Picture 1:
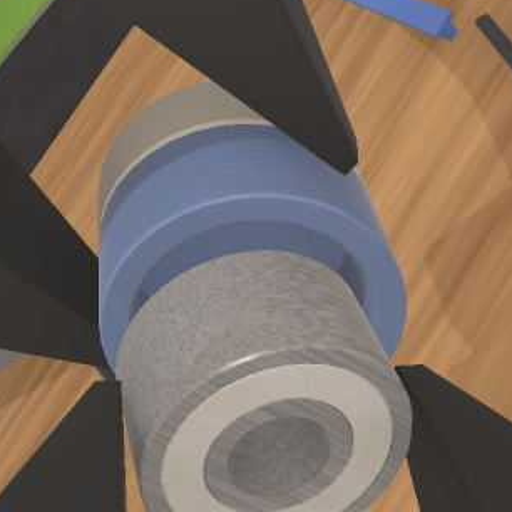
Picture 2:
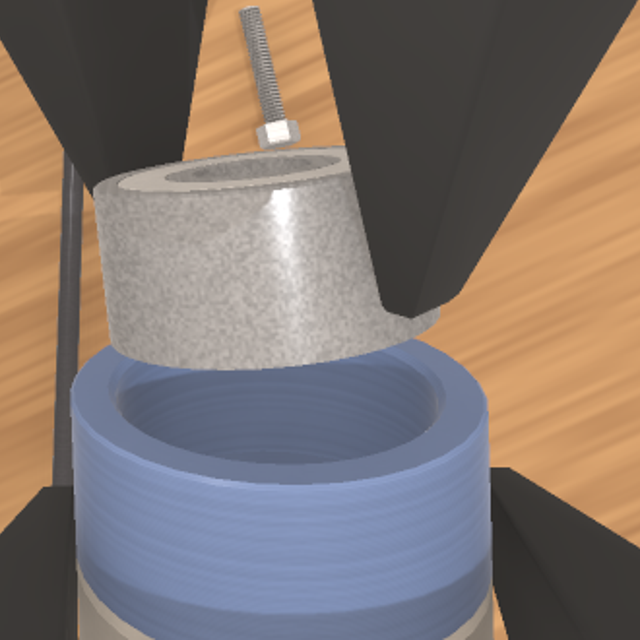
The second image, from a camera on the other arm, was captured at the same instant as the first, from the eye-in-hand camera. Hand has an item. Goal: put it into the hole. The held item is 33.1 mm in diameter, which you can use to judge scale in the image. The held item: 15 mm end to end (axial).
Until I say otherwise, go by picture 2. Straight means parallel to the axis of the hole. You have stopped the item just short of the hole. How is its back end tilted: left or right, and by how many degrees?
Left, 5.7°

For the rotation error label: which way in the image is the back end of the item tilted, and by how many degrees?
Left, 5.7°

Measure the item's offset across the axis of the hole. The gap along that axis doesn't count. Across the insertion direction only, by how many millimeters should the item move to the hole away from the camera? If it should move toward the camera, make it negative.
+4 mm

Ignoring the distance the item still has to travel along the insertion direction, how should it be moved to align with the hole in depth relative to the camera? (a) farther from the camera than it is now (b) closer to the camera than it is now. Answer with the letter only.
a

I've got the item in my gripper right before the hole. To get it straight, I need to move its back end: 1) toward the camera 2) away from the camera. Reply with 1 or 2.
1

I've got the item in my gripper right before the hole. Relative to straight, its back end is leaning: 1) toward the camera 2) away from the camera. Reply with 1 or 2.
2

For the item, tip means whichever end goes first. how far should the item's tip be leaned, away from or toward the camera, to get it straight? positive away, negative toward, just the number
+6.5°
